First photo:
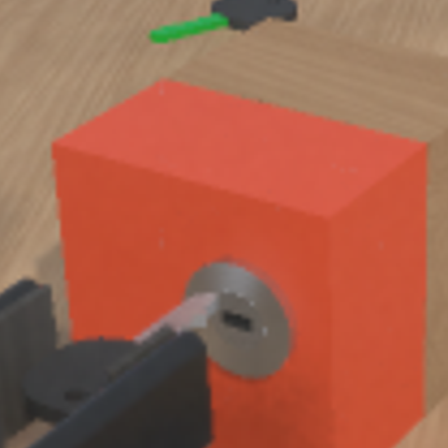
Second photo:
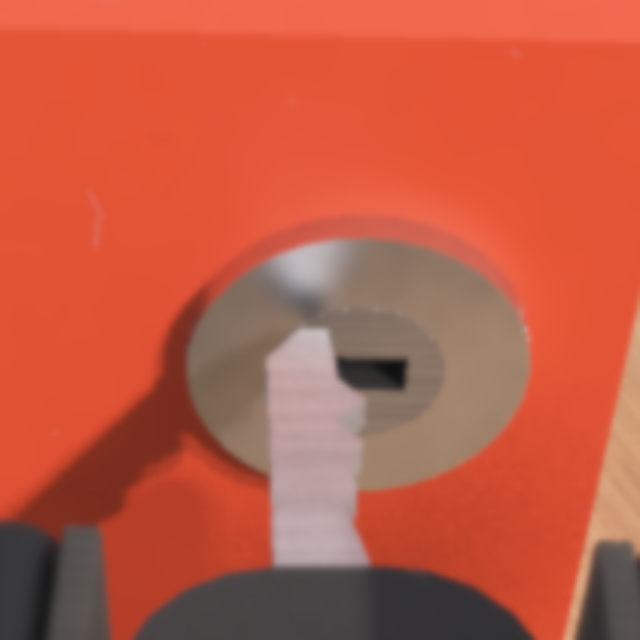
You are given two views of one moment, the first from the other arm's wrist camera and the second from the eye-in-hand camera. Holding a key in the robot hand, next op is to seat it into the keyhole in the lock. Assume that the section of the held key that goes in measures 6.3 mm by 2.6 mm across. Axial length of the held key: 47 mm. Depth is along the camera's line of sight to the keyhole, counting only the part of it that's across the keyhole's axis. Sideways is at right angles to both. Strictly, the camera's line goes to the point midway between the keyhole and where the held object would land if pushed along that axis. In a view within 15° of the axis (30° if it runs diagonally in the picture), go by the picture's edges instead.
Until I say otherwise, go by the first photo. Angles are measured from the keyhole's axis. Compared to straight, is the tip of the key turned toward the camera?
No
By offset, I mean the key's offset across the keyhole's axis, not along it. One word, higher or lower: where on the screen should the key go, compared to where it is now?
lower
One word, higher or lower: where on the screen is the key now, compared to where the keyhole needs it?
higher
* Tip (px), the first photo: (213, 300)
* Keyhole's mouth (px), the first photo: (236, 321)
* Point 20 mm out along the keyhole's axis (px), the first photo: (173, 370)
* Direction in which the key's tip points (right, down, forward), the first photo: [0.46, -0.42, 0.78]
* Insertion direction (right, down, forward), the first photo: [0.49, -0.44, 0.75]
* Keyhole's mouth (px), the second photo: (358, 373)
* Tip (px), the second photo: (312, 343)
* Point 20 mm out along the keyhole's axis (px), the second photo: (368, 589)
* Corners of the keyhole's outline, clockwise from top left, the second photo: (310, 356), (408, 358), (405, 390), (308, 388)
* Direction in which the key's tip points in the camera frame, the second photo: [-0.03, -0.71, 0.71]
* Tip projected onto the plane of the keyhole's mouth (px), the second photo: (311, 323)
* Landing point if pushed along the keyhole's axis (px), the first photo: (220, 295)
